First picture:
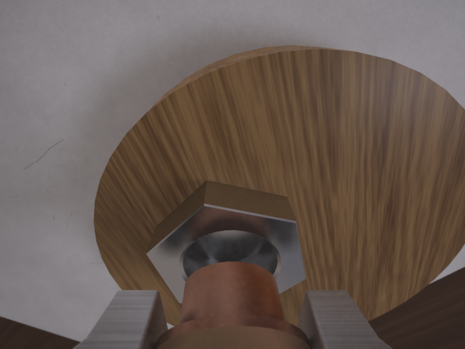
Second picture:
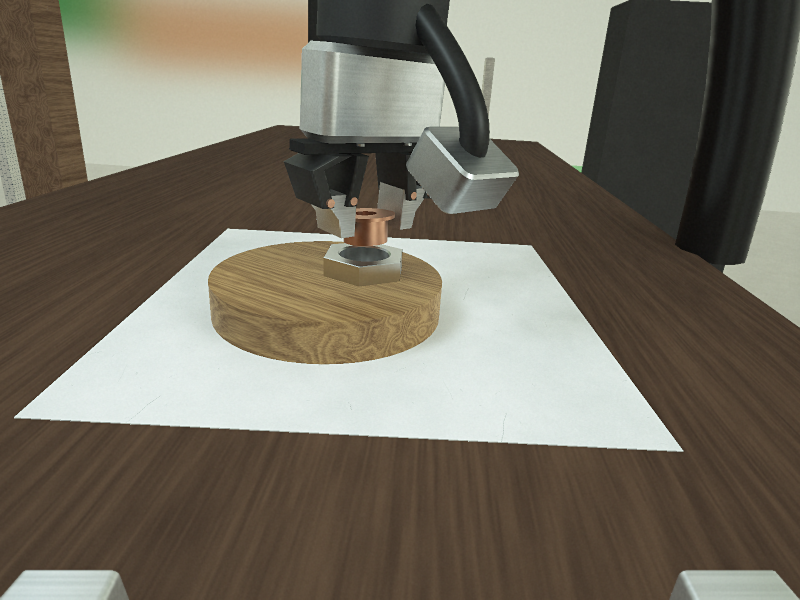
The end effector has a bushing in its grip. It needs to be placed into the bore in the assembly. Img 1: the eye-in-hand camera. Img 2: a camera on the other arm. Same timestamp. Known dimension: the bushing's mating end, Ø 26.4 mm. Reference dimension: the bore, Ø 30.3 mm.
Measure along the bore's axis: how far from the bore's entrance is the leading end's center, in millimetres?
7.7 mm

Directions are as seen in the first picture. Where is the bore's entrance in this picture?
(230, 267)

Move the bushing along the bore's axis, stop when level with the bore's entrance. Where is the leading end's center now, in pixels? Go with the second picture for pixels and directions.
(365, 253)

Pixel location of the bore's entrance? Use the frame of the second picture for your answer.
(364, 252)

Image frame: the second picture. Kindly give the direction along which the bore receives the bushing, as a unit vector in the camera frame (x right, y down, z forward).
[-0.05, 0.92, 0.38]

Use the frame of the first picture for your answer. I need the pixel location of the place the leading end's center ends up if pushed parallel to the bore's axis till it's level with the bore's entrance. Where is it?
(230, 266)

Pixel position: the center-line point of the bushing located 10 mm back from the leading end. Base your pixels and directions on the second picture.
(365, 224)

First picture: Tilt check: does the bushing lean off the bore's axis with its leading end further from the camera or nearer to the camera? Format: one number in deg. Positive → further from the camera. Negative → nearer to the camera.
-4.4

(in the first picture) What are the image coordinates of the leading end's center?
(231, 289)

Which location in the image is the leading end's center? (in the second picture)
(365, 240)
